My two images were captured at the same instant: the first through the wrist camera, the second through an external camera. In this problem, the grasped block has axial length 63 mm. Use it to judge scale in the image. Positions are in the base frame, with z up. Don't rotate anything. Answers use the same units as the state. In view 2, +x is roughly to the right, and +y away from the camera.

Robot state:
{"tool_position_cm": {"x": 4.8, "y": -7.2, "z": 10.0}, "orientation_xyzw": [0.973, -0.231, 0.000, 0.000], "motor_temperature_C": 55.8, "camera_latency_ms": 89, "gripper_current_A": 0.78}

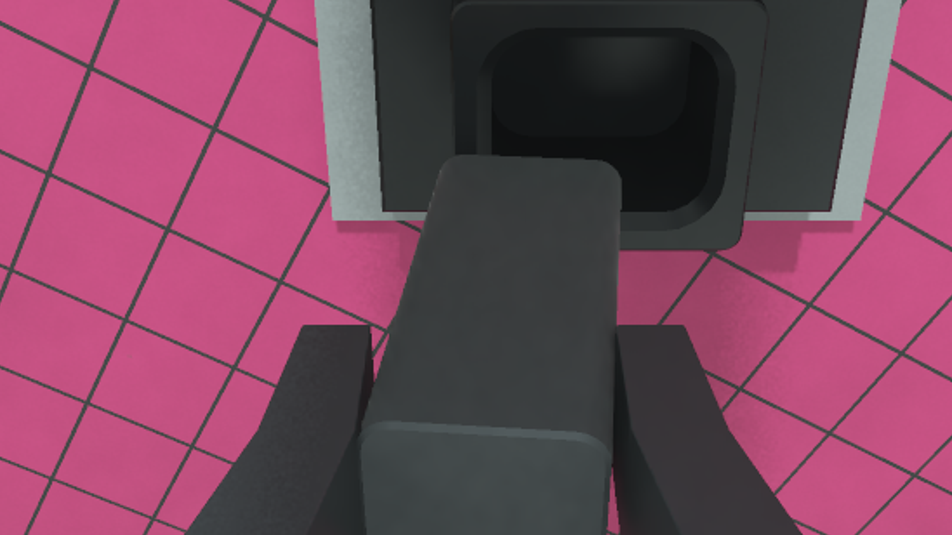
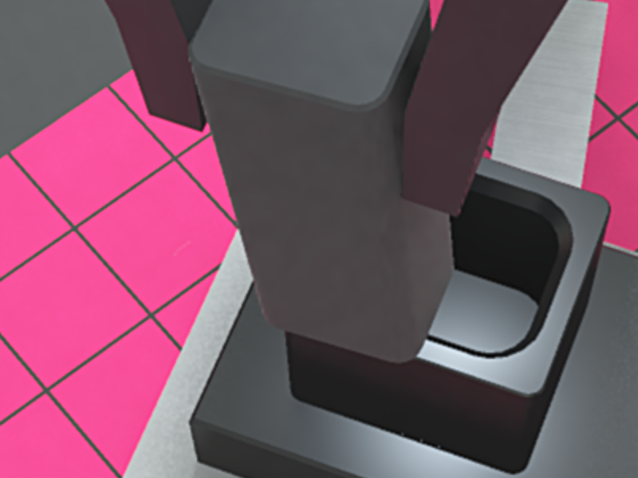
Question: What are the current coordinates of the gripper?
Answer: {"x": 4.8, "y": -7.2, "z": 10.0}
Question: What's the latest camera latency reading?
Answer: 89 ms
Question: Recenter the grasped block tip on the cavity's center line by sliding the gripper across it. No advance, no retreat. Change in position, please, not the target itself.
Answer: {"x": 1.4, "y": 0.6, "z": 0.0}
